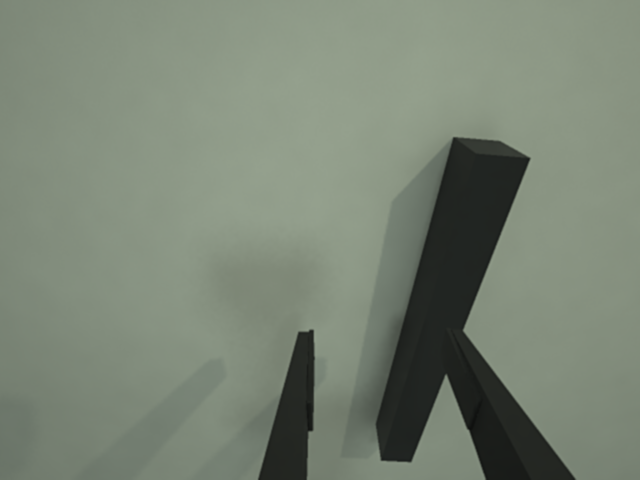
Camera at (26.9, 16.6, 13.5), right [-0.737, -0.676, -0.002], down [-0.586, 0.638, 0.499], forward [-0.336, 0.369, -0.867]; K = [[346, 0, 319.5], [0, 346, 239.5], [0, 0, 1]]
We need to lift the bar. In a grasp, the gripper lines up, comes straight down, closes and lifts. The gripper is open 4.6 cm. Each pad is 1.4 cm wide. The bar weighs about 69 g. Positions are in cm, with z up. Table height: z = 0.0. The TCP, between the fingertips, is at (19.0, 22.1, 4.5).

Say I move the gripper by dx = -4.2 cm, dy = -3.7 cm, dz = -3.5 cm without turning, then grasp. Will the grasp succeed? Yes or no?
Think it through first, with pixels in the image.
Open fingertips: (440, 286) and (543, 284)
Their height above the table: 1.0 cm
Way in: a finger hits the bar at (448, 291).
Answer: No
